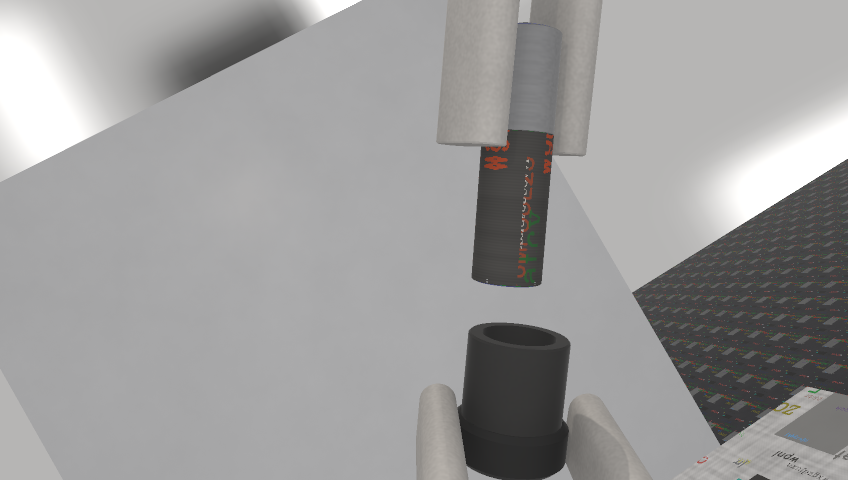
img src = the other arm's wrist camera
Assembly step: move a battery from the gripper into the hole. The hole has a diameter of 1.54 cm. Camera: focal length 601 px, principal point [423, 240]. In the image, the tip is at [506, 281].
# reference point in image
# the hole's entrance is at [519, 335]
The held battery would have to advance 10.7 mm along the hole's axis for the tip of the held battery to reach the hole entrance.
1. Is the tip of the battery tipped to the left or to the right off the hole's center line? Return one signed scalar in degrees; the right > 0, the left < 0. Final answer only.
+1

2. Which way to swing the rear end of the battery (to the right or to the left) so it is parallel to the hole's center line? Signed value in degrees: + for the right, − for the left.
+1
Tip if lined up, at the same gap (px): [524, 283]

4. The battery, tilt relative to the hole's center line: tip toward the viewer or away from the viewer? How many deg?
1° toward
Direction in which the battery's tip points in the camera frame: [-0.06, 0.99, 0.09]
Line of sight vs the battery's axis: 81°
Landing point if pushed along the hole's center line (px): [501, 332]
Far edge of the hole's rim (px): [519, 326]
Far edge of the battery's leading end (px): [507, 277]
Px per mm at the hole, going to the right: 4.9
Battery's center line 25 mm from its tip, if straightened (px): [518, 159]
